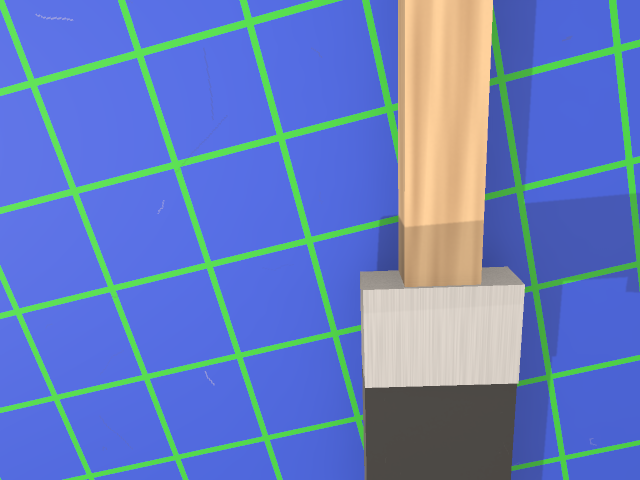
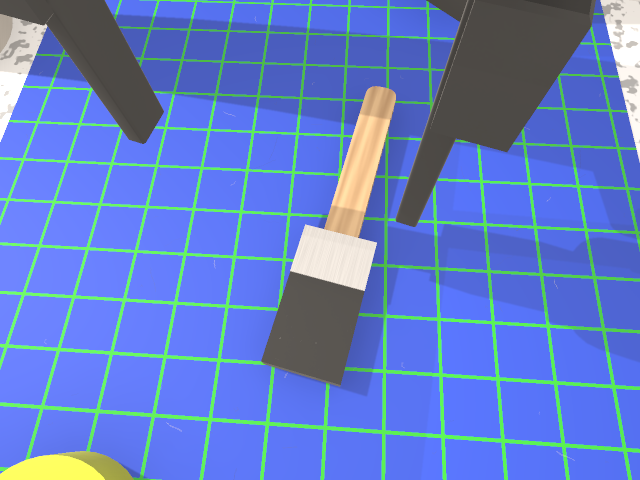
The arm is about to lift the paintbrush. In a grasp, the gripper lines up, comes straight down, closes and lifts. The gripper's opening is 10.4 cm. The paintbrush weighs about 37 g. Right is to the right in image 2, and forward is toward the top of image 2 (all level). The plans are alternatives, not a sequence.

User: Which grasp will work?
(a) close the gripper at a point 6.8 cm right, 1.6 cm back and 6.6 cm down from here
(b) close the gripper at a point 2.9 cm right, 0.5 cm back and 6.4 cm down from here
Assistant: (b)

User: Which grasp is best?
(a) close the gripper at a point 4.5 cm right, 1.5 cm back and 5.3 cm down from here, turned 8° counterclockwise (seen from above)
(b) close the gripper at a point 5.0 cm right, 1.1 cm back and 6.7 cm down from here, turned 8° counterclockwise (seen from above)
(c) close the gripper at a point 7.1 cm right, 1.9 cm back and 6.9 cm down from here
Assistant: (b)

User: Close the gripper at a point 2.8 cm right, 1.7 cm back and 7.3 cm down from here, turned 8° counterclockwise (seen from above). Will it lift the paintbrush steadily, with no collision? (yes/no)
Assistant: no
